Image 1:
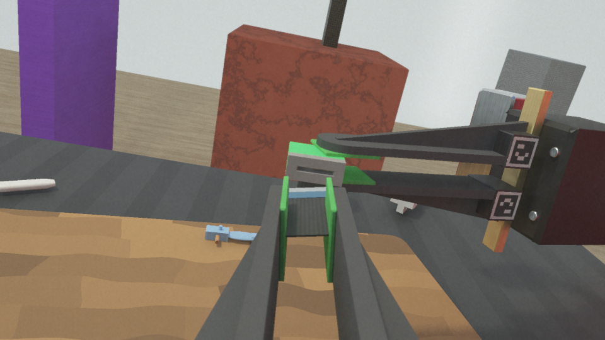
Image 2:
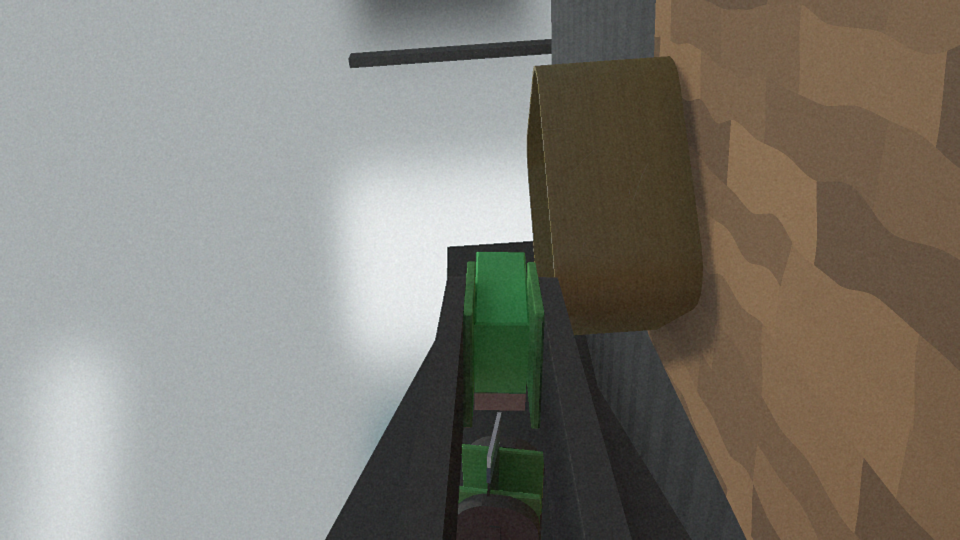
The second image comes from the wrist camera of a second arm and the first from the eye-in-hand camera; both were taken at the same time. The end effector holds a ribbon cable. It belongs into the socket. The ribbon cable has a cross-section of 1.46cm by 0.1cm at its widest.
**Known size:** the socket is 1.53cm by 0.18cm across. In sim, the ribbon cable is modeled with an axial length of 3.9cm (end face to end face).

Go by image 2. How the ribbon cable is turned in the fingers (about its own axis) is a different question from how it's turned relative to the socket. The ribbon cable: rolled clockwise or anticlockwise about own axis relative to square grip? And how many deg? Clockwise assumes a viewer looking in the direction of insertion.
Anticlockwise, 4°

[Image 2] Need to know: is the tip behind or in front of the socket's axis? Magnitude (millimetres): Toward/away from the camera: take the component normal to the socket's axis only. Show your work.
Image 2: tip at (494, 434), socket at (499, 369)
Image 1: tip at (309, 188), socket at (315, 171)
Let g be the gap along the axis, d the offset away from image 2's camera, and s the offset to the right in image 2
s ≈ -0.8 mm
In image 2 it looks 15.9 mm out along the axis: 0.71 g - 0.7 d = 15.9
In image 1 it looks -2.7 mm across the axis (right is positive): -0.97 d - 0.23 s = -2.7
Solving: g = 25.3 mm, d = 3.0 mm
=> Behind, 3.0 mm

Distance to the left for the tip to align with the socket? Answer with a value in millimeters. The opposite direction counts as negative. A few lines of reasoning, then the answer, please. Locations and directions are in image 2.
Tip at (494, 434), socket at (499, 369)
Gap along the axis ≈ 25.3 mm
Pushed straight in, it lands at (495, 360)
Its miss has a component of 3.6 px to the left
Scale that way ≈ 4.42 px/mm
Offset = 3.6 / 4.42 = 0.8 mm
=> -0.8

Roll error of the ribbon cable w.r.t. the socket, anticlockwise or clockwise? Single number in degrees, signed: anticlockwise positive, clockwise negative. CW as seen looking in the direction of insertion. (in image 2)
11
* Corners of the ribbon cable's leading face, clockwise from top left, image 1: (289, 188), (329, 186), (329, 189), (289, 190)
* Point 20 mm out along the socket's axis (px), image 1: (316, 187)
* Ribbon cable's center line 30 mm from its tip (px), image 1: (311, 222)
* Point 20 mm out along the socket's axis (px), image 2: (497, 429)
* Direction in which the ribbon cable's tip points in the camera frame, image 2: [0.00, -0.80, -0.59]
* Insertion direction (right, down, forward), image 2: [0.00, -0.80, -0.59]
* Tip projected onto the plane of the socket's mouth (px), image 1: (308, 168)
